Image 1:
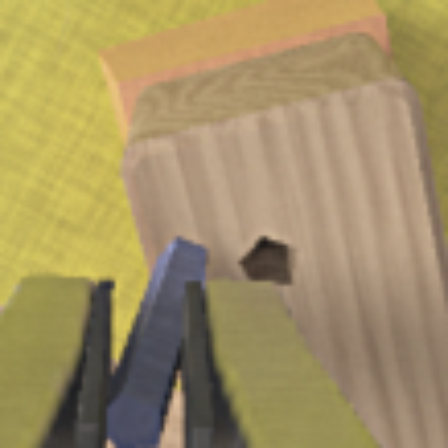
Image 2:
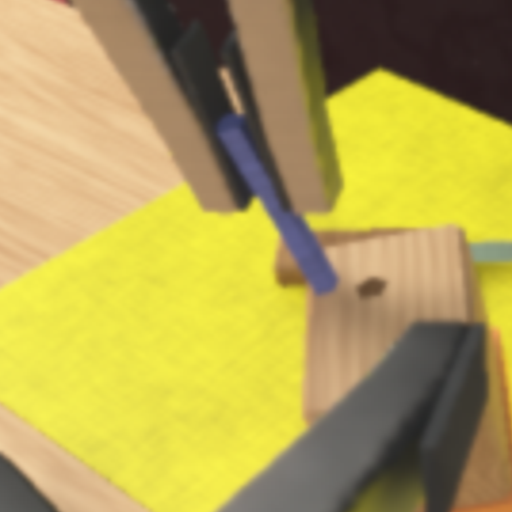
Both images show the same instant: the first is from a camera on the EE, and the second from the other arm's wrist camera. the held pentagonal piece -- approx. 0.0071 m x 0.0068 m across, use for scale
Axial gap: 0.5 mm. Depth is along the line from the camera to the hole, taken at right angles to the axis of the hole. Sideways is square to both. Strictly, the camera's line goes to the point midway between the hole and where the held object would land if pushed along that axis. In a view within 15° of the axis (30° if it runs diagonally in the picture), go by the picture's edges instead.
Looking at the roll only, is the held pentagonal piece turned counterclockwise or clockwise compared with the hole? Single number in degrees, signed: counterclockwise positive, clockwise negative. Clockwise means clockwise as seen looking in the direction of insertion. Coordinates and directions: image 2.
0
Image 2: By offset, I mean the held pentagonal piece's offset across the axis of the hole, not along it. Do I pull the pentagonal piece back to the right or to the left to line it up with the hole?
right
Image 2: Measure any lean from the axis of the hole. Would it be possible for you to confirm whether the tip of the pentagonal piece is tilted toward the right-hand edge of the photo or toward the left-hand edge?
It is tilted toward the right-hand edge.
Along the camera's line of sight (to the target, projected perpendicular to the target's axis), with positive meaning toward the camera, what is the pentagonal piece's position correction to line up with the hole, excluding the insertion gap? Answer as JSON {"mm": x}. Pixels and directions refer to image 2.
{"mm": 6}
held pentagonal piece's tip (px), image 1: (184, 261)
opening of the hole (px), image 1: (269, 264)
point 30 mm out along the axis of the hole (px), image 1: (282, 348)
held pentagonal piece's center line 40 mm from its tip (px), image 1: (142, 390)
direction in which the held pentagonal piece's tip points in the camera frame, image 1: [0.16, -0.43, 0.89]
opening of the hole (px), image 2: (371, 287)
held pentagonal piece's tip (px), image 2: (325, 285)
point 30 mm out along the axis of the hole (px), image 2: (333, 187)
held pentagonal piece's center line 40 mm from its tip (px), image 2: (248, 154)
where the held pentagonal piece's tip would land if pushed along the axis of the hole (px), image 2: (326, 286)
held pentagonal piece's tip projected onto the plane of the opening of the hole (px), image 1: (184, 260)
